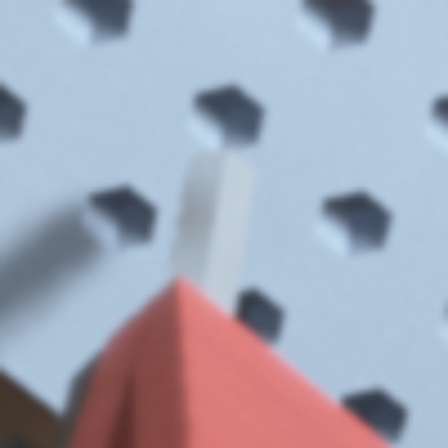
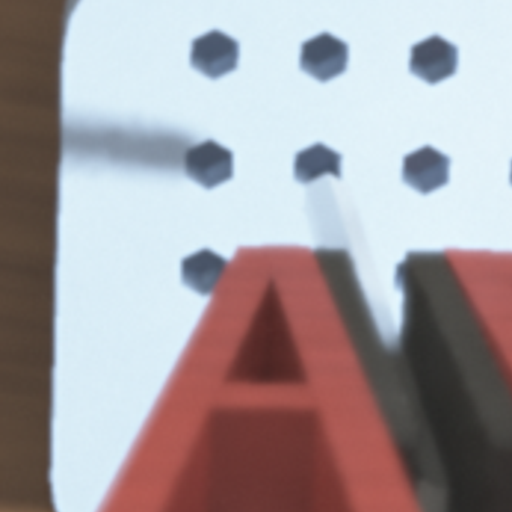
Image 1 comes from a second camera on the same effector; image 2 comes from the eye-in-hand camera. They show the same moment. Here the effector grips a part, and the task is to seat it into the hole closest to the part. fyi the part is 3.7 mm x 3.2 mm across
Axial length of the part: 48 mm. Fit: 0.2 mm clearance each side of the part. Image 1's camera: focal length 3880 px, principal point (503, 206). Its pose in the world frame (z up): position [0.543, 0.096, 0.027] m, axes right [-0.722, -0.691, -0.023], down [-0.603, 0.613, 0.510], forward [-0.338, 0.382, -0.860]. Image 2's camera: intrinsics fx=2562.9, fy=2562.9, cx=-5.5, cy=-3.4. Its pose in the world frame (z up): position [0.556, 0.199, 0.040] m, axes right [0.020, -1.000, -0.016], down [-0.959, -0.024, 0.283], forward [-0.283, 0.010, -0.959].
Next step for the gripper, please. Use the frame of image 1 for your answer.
It's lined up and straight, so slide it straight in.
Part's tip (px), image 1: (220, 177)
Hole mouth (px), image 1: (226, 118)
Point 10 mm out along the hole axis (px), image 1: (208, 221)
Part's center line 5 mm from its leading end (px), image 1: (210, 230)
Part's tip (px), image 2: (326, 196)
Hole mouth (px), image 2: (317, 167)
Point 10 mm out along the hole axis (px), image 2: (332, 215)
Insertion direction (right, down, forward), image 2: [0.02, -0.28, 0.96]
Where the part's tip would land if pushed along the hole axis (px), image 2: (318, 169)
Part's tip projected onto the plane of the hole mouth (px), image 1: (229, 120)
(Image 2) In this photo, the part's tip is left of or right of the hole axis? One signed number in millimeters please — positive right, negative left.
0
